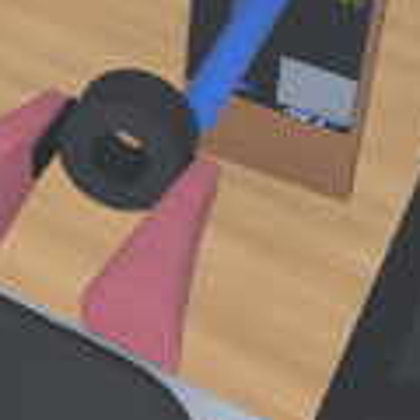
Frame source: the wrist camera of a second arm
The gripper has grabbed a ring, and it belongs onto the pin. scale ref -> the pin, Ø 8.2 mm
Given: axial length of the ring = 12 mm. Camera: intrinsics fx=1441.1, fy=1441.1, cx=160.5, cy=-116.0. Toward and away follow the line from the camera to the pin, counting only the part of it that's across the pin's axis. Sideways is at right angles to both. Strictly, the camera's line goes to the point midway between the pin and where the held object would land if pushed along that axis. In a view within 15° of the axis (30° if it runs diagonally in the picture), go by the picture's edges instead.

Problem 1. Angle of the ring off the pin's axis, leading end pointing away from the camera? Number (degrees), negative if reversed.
11
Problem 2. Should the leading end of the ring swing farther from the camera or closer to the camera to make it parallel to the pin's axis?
closer
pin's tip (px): [194, 116]
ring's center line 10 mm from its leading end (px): [122, 151]
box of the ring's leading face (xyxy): [79, 67, 199, 175]
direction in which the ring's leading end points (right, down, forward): [0.30, -0.41, 0.86]
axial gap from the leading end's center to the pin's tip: 6.9 mm
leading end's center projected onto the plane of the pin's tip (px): [153, 100]
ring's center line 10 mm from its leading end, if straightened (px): [117, 155]
